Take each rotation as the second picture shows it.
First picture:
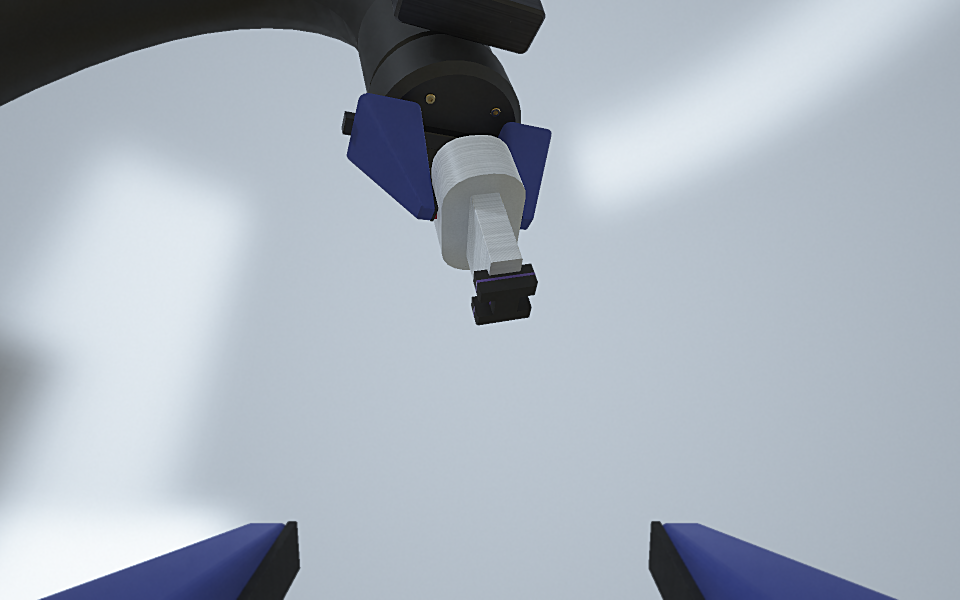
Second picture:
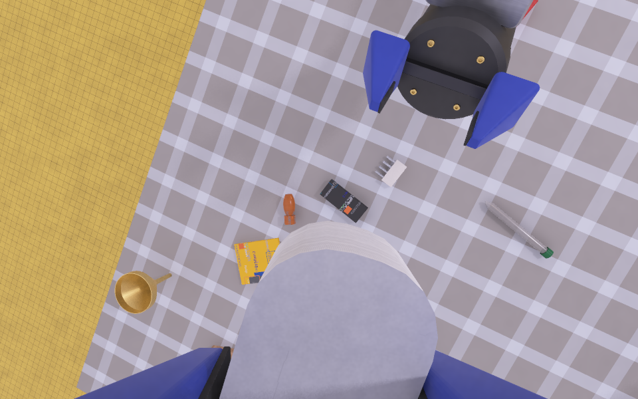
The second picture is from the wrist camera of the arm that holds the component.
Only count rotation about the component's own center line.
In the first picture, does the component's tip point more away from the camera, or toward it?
toward
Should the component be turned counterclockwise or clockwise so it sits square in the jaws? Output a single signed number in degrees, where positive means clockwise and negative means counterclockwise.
-18
